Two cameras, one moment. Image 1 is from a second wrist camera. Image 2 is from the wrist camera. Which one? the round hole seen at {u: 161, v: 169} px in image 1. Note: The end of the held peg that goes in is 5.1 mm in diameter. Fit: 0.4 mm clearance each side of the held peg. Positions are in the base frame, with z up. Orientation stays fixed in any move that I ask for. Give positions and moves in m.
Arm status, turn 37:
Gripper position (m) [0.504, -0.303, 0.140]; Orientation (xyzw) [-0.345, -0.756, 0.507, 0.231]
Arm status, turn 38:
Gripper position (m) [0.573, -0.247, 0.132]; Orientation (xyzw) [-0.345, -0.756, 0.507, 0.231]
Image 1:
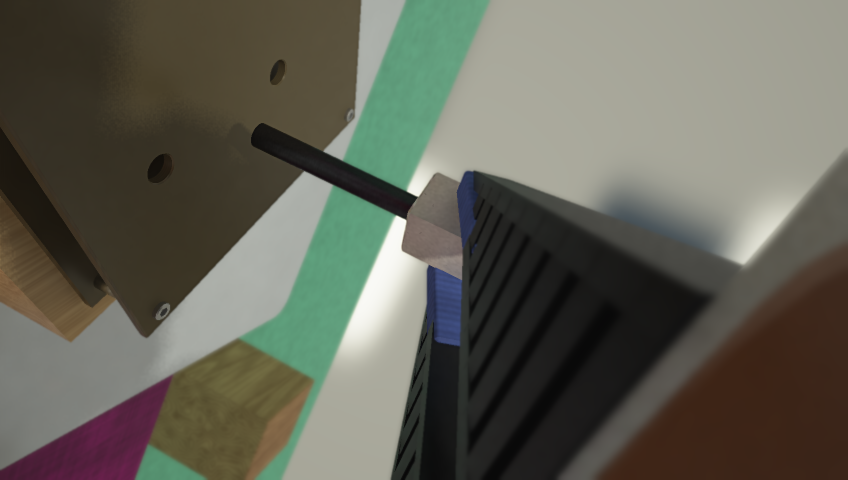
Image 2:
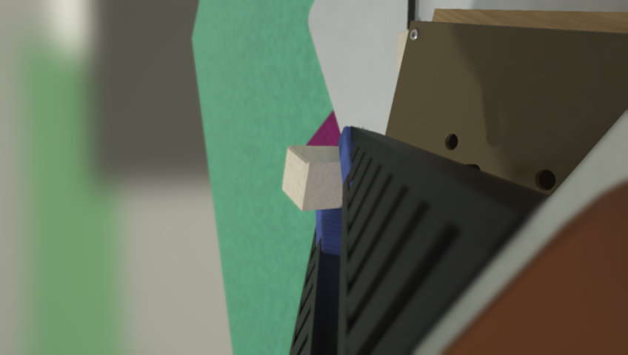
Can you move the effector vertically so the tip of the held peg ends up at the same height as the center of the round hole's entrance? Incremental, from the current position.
[0.000, 0.000, -0.011]
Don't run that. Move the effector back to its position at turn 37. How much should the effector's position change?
[-0.069, -0.056, 0.008]
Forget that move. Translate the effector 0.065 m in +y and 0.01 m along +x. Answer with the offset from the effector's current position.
[0.010, 0.065, 0.000]
